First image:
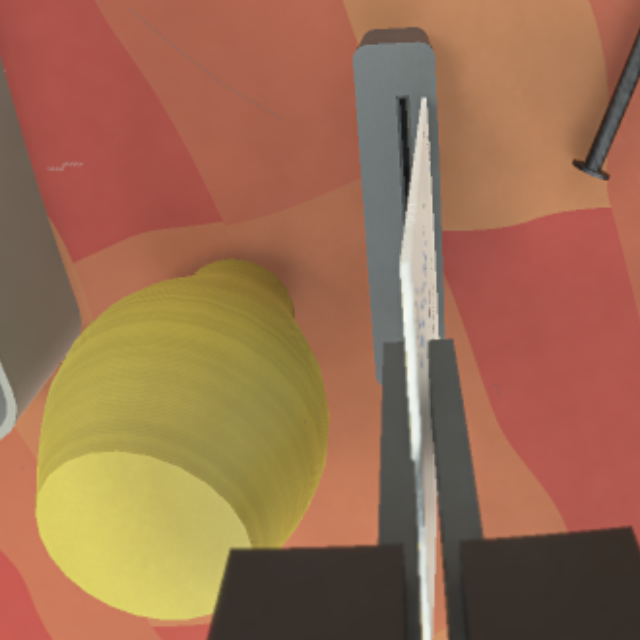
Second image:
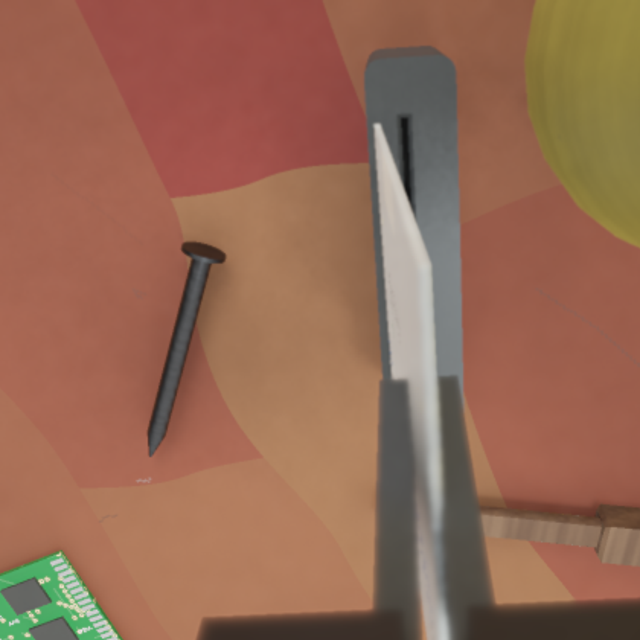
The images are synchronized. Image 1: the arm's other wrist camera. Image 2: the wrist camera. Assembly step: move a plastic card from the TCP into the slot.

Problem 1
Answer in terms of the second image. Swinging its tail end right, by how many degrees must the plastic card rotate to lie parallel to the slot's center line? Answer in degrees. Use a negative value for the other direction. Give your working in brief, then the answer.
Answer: Leading end at (387, 275)
50 mm back along its center line: (408, 388)
If it were straight, that would be at (390, 387)
The difference has a component of 18.1 px right
At about 7.75 px/mm, that's 18.1 / 7.75 = 2.3 mm
Its tail end leans asin(2.3 / 50) = 3° that way, so its leading end points left
Answer: -3
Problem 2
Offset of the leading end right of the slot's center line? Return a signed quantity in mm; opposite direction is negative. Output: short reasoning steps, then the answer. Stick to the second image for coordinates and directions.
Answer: Leading end at (387, 275), slot at (411, 270)
Gap along the axis ≈ 1.2 mm
Pushed straight in, it lands at (387, 273)
Its miss has a component of 24.1 px left
Scale that way ≈ 5.44 px/mm
Offset = 24.1 / 5.44 = 4.4 mm
Answer: -4.4
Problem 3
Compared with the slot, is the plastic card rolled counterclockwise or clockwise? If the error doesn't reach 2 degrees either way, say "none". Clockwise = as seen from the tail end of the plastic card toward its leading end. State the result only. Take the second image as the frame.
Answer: none
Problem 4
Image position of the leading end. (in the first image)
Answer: (431, 229)
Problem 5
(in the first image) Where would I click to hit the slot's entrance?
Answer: (409, 230)
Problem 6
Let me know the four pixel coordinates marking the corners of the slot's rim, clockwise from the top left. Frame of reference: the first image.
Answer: (399, 104), (406, 104), (417, 343), (412, 343)
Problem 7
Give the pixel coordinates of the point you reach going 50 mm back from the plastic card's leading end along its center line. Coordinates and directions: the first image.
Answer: (427, 345)
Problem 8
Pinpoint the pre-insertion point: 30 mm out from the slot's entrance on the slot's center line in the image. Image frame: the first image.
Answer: (411, 290)
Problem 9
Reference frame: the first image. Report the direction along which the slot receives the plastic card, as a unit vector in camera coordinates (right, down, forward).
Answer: [0.03, -0.45, 0.89]
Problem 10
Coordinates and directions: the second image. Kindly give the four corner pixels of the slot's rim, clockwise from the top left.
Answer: (401, 124), (408, 123), (420, 398), (413, 399)
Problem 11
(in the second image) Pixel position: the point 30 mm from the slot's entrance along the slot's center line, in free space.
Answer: (417, 326)
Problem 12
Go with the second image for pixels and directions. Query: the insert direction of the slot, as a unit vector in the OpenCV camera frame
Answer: [0.01, -0.39, 0.92]
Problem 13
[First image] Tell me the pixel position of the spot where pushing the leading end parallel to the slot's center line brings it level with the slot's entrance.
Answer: (431, 227)
